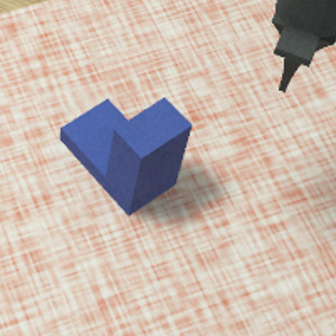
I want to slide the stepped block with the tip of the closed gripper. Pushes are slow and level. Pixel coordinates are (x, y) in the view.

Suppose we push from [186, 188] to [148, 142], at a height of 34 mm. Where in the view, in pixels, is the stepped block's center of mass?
[134, 153]

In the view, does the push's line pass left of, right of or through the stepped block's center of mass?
Right of it

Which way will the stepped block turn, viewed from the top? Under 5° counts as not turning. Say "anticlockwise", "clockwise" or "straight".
anticlockwise
